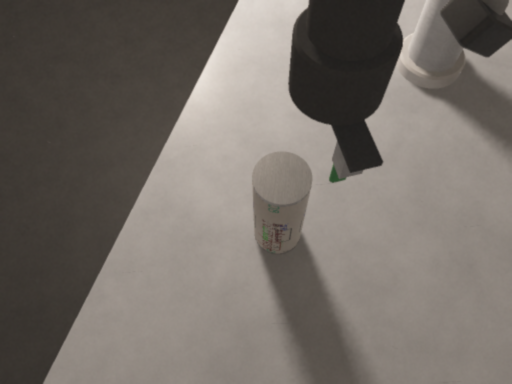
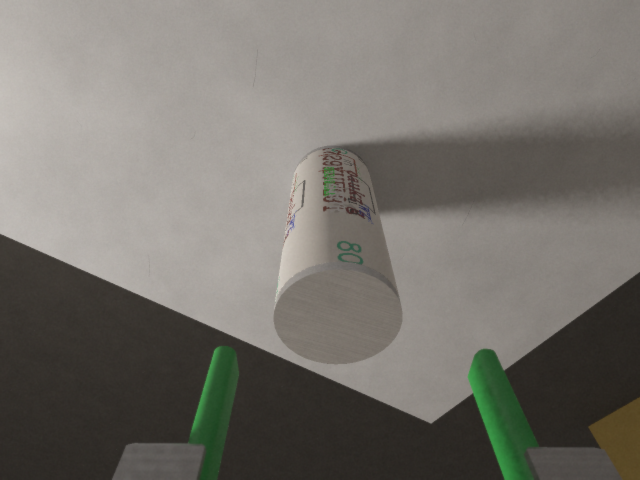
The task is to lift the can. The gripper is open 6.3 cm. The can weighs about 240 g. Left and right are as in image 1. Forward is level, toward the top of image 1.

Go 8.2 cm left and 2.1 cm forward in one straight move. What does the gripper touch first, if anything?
Nothing
